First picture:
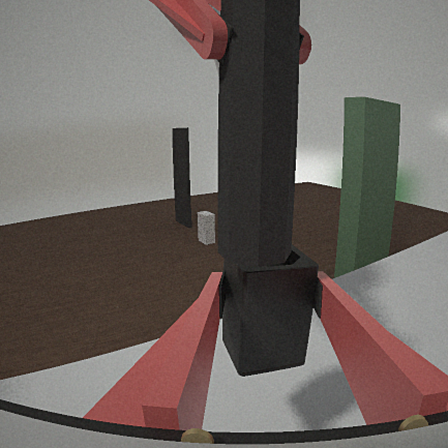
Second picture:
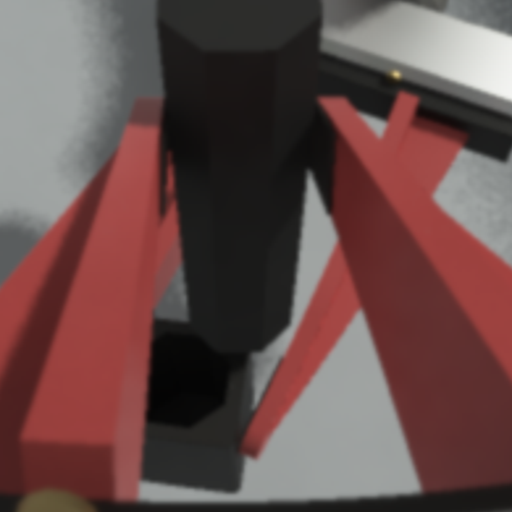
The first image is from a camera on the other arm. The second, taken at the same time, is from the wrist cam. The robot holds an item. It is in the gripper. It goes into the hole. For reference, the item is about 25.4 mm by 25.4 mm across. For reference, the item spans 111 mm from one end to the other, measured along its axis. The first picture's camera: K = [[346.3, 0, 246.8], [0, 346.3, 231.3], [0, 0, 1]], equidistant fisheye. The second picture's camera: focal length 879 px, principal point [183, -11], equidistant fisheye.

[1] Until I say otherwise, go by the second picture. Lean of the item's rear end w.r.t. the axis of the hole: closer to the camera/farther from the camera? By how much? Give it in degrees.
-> 0°
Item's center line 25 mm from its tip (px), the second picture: [240, 261]
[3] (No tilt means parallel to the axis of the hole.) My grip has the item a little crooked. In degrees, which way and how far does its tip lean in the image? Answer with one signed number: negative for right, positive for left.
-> 2°
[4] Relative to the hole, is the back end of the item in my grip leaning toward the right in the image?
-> Yes
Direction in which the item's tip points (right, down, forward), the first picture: [-0.02, 0.95, 0.30]
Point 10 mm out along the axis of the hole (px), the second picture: [173, 365]
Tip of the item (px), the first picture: [254, 252]
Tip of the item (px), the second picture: [240, 307]
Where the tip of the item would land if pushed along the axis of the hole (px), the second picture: [241, 321]
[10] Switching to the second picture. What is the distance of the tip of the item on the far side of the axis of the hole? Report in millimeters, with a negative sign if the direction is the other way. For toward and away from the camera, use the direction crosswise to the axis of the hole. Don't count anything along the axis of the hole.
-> +13.6
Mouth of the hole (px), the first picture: [269, 254]
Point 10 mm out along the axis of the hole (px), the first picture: [270, 233]
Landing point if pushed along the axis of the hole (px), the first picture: [253, 273]
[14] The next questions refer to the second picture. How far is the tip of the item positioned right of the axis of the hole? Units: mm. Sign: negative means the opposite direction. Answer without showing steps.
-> +18.4
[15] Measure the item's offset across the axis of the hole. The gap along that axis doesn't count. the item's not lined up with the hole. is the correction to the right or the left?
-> to the left
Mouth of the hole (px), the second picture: [177, 379]
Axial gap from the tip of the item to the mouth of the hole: 8.5 mm
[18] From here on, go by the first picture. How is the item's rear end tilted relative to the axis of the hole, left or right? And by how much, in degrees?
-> 1° left
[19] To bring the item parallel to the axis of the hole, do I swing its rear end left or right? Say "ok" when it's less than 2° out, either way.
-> ok
